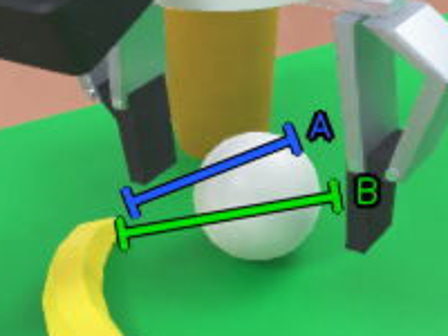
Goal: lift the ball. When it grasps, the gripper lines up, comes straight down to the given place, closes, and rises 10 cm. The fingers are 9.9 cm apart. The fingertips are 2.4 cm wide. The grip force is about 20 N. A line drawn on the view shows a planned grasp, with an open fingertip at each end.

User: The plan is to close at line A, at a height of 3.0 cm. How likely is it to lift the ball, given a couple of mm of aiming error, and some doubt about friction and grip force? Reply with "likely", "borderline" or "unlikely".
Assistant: unlikely
